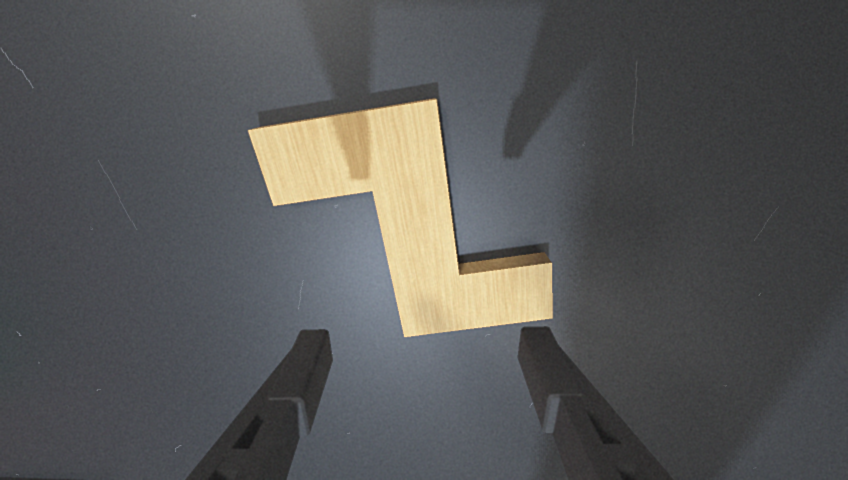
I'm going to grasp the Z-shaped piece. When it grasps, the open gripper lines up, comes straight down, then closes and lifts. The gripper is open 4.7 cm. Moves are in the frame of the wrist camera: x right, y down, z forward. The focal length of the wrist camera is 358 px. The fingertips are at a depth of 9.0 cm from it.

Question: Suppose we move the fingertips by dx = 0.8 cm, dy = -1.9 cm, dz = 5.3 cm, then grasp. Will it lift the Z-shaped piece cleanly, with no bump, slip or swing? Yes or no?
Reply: No
